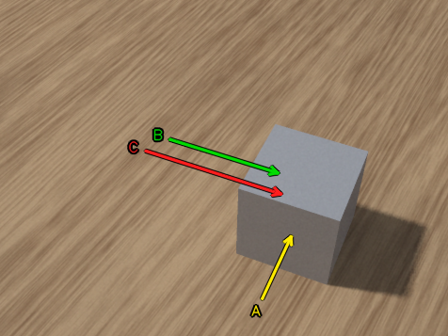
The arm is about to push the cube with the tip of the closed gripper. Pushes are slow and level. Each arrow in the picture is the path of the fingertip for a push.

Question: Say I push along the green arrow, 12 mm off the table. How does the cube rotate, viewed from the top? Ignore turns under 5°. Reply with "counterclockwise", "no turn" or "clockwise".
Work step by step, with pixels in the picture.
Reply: The push goes from (169, 139) to (277, 172).
In the picture, it goes mostly right.
The center of mass is at (300, 203). Projected to the push's height, it's at (299, 209).
The push's line passes above the center of mass.
Pushing right, above the center of mass, turns it clockwise.
Answer: clockwise
